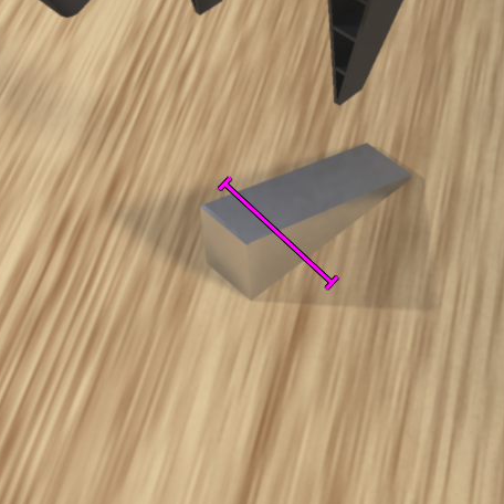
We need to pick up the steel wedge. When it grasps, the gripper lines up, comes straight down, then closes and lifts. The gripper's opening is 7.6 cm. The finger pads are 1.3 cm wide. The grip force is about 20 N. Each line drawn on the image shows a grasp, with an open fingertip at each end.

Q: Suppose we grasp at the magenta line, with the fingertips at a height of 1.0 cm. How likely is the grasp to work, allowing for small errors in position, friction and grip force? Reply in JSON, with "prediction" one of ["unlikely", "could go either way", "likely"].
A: {"prediction": "likely"}
